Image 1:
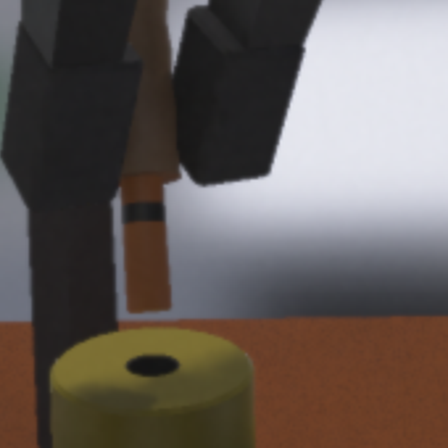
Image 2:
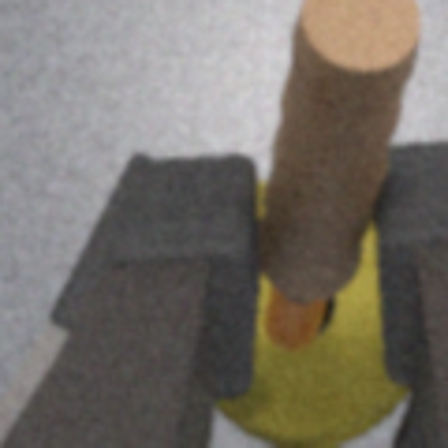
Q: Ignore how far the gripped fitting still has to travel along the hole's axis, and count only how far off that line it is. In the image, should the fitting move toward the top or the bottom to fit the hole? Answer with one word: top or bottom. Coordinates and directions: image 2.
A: top
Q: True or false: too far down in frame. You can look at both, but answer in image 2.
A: True
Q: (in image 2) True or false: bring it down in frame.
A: False
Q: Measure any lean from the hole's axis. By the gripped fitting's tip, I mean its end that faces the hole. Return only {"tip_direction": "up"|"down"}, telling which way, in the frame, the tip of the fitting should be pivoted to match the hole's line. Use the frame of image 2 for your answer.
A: {"tip_direction": "up"}
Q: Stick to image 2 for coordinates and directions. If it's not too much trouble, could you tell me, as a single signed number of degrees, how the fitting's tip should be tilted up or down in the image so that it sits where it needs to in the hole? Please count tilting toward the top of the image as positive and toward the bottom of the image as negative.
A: +23.8°
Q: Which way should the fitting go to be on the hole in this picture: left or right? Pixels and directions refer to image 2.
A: right
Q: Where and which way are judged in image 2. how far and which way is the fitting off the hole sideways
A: 0.8 mm left
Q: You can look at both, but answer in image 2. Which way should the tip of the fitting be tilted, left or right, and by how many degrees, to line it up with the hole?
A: Right, 7.2 degrees
